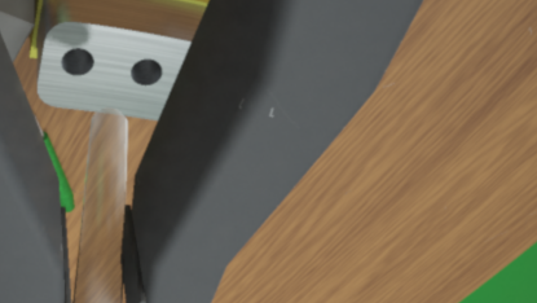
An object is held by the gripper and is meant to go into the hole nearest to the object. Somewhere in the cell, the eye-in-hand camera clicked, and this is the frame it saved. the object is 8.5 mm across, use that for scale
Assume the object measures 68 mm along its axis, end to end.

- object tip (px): (109, 121)
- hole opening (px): (77, 62)
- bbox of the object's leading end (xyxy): [92, 108, 125, 134]
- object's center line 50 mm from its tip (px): (98, 284)
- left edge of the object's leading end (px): (93, 122)
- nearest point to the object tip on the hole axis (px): (86, 136)
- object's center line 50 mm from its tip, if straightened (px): (135, 286)
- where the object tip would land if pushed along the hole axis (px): (96, 49)
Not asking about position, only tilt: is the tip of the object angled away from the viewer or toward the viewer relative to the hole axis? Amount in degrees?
away, 1°
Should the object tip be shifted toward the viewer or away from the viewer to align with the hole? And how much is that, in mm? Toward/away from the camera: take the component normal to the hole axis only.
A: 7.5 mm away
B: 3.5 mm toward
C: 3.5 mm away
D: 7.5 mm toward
C
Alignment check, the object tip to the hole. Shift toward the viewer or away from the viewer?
away
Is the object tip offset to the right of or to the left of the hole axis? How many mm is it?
right, 5.6 mm
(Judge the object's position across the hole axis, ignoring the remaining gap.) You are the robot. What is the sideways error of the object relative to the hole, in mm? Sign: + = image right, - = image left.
+5.6 mm
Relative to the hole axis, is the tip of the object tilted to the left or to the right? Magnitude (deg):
right, 7°
